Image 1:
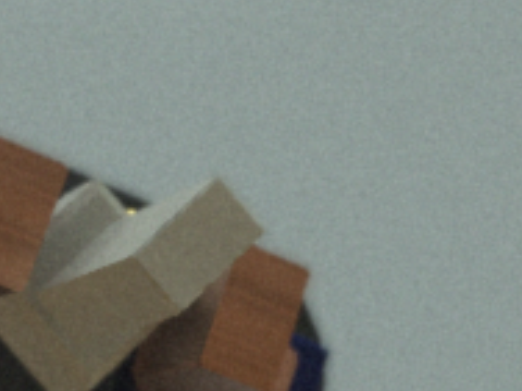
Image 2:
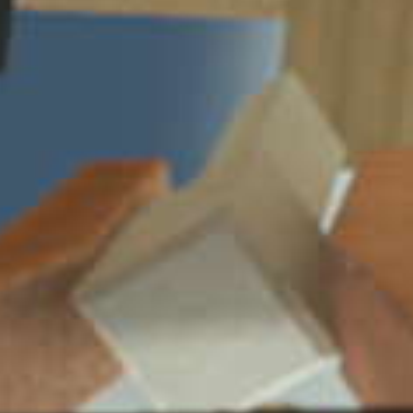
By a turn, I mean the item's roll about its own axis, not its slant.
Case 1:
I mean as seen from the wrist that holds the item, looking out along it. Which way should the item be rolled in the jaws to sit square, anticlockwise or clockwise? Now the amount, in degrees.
clockwise, 27°
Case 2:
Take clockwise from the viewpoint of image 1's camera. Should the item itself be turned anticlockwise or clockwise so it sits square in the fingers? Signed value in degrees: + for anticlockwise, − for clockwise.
+27
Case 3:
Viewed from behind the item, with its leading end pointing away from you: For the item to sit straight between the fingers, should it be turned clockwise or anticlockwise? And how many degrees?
clockwise, 27°
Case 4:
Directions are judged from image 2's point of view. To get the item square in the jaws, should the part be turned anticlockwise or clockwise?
clockwise
